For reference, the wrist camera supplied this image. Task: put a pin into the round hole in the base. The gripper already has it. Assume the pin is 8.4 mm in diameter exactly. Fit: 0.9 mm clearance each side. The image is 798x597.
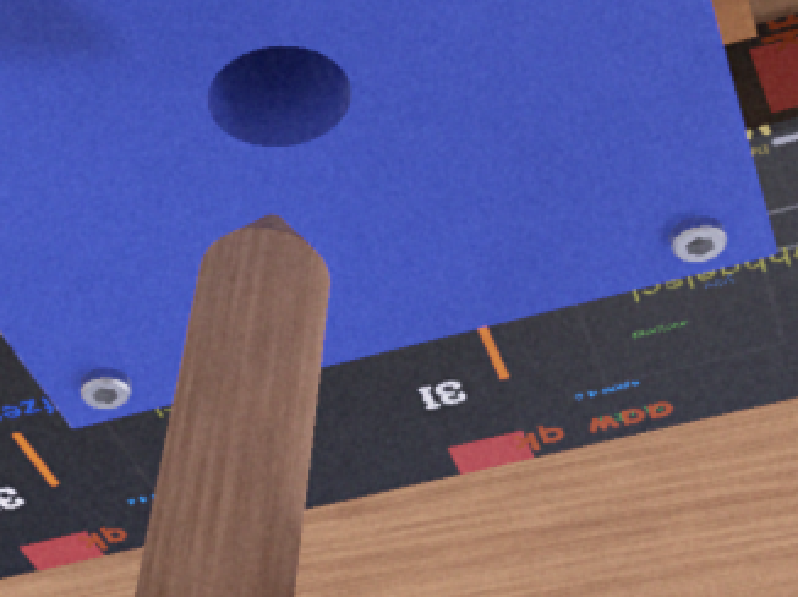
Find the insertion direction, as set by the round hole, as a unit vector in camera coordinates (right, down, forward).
[-0.02, -0.68, 0.73]

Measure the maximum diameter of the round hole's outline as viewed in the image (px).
144 px

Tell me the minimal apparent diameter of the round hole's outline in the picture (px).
100 px

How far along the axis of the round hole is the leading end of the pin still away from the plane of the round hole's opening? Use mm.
12.0 mm

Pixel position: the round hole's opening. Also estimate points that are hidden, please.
(279, 97)

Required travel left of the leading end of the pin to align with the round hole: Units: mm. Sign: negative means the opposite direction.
-1.2

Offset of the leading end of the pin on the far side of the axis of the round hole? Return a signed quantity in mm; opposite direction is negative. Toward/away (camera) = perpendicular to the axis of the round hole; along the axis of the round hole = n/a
-0.3

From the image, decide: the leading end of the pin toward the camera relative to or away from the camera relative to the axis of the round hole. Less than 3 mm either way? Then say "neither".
neither

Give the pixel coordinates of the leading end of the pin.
(272, 225)

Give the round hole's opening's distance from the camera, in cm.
13.4 cm

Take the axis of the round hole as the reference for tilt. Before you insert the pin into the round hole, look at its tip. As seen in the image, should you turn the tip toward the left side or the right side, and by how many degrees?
The left side, 9 degrees

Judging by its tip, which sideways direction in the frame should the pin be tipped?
Left

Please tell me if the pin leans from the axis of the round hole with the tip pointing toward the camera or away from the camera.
Away

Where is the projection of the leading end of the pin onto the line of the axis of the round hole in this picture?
(290, 227)

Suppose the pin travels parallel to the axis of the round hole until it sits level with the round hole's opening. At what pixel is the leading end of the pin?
(262, 95)

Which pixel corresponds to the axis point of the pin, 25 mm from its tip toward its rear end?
(226, 524)
